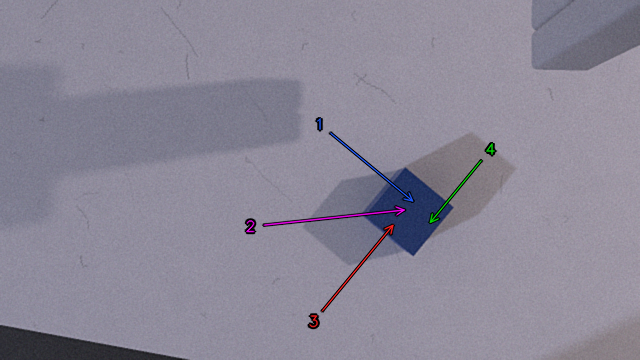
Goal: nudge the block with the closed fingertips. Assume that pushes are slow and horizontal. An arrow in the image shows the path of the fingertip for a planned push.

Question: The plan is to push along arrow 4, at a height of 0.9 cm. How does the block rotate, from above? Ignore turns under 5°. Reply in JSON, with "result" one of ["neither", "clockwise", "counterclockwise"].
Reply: {"result": "clockwise"}
